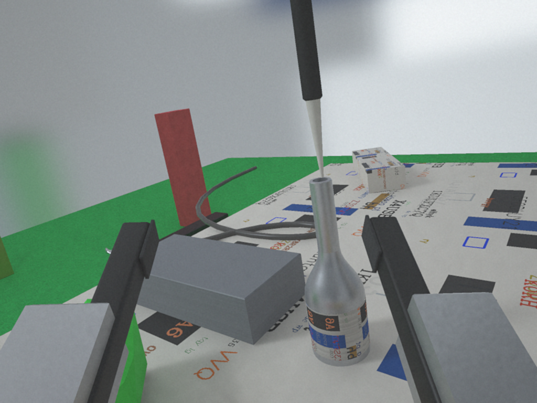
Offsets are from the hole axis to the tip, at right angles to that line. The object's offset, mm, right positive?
1.2 mm
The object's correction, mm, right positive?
-1.2 mm
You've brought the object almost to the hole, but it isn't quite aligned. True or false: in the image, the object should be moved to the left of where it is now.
True
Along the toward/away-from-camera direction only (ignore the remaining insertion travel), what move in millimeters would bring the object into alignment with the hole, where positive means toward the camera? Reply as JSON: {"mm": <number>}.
{"mm": -7.2}
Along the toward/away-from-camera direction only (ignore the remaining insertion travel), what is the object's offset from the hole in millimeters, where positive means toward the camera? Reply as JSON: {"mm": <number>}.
{"mm": 7.2}
